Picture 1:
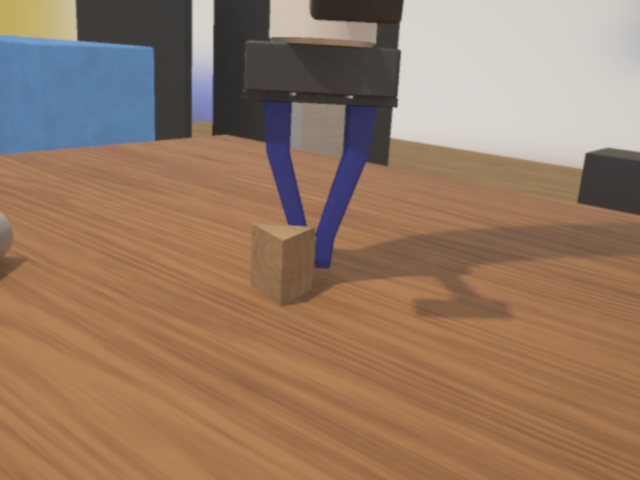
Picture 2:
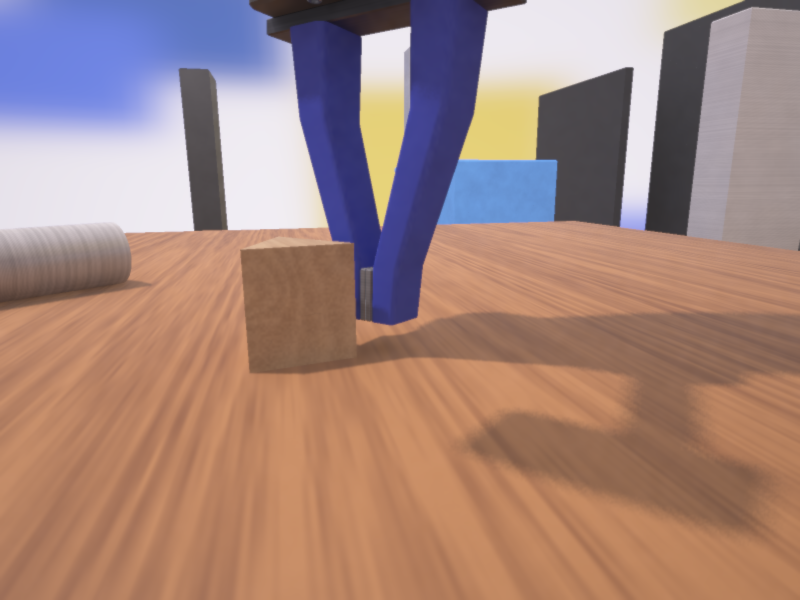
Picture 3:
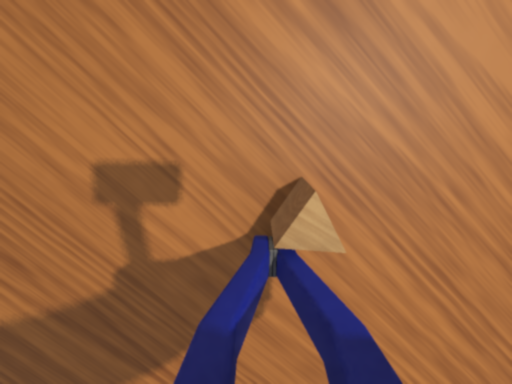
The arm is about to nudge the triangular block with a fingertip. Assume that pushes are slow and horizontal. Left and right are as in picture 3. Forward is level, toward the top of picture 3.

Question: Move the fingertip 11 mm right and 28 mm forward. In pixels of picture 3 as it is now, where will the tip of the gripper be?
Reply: [289, 208]

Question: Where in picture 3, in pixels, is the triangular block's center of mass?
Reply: [304, 217]

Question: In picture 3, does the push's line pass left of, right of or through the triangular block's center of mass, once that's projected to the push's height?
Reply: Left of it

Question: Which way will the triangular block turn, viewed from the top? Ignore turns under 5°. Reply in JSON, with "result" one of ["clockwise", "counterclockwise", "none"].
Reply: {"result": "clockwise"}

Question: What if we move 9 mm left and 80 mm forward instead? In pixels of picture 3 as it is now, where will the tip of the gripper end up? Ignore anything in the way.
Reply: [257, 125]
